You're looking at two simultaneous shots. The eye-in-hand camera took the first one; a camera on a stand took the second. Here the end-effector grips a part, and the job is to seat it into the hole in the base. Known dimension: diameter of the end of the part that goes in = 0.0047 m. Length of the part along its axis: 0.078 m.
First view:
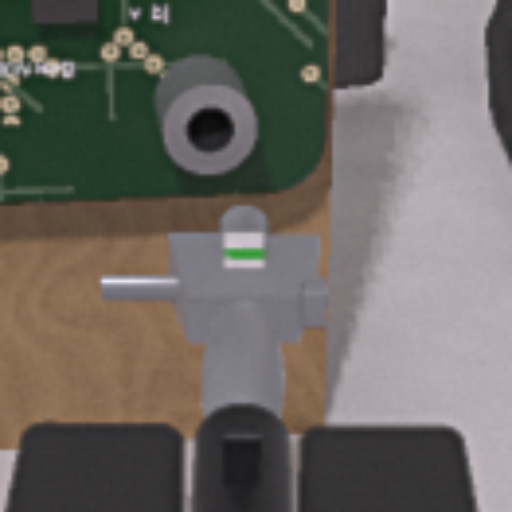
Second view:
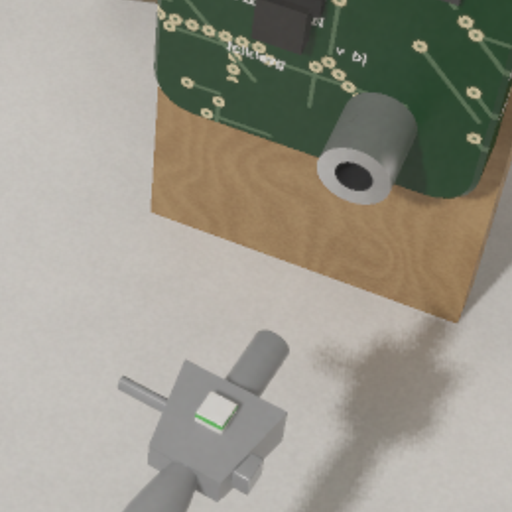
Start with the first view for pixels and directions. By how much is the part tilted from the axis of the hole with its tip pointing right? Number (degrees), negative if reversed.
+7.3
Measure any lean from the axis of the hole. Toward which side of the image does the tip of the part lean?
Right
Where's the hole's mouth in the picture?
[210, 129]
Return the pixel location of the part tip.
[244, 227]
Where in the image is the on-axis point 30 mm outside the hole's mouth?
[246, 232]
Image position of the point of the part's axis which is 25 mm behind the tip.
[243, 338]
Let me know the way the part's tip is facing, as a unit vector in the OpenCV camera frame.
[0.01, -0.47, 0.88]
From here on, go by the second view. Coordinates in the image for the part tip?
[273, 343]
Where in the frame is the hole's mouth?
[353, 176]
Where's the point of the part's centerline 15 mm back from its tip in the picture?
[210, 433]
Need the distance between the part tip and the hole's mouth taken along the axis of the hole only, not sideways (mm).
28.8 mm
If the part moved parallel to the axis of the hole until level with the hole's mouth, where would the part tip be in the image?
[353, 176]
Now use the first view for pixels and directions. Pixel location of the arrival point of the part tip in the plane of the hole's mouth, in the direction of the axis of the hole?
[209, 130]
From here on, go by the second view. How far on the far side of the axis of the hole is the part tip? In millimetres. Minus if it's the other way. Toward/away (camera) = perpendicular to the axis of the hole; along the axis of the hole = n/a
0.0
